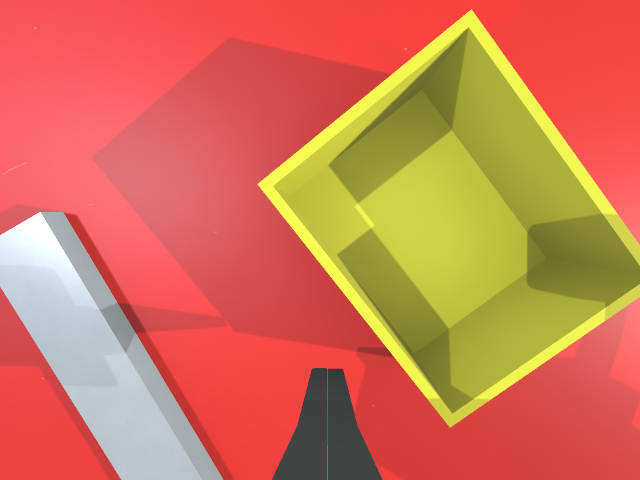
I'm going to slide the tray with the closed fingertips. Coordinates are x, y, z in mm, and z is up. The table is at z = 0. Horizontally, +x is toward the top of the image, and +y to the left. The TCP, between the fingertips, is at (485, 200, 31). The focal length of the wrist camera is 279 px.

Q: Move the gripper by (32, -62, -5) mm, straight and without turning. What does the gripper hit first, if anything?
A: The tray

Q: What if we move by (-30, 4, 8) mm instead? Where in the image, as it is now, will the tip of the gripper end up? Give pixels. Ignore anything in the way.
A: (318, 448)

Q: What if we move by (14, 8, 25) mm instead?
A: (306, 373)

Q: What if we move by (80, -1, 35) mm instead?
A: (331, 177)

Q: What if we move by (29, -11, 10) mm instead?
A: (356, 315)

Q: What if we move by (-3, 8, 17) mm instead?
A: (305, 402)

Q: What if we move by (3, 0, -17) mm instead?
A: (327, 348)
